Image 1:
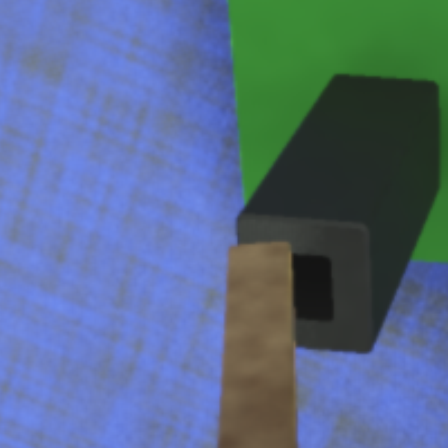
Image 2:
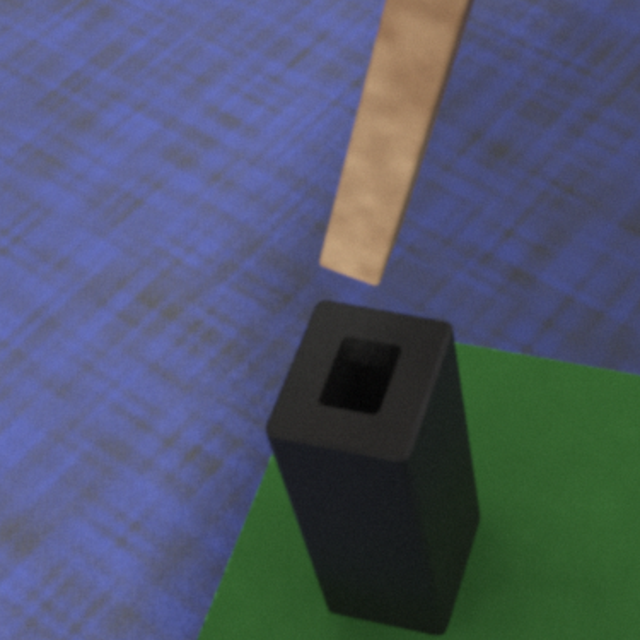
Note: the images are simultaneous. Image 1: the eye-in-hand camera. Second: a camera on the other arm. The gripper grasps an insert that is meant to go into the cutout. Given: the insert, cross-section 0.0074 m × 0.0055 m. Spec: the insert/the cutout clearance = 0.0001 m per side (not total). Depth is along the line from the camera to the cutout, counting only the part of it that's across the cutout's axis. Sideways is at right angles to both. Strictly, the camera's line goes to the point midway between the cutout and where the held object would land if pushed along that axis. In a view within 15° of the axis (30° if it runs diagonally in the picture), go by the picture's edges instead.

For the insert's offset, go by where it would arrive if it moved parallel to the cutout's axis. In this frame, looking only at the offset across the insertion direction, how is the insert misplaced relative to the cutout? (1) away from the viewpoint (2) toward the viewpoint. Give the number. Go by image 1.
2
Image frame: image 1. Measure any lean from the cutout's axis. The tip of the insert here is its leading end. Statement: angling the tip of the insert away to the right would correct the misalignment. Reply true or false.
true
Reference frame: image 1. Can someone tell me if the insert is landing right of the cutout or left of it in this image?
It's landing left of it.
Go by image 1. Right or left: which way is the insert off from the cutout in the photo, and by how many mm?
Left, 4.0 mm
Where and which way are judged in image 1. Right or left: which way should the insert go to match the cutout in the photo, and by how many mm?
Right, 4.0 mm
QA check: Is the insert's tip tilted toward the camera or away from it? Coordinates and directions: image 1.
The tip is tilted 10° away from the camera.
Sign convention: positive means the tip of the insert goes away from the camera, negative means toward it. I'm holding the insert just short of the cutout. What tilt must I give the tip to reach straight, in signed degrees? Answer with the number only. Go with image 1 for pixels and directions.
-10
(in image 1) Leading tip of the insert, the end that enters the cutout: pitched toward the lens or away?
Away
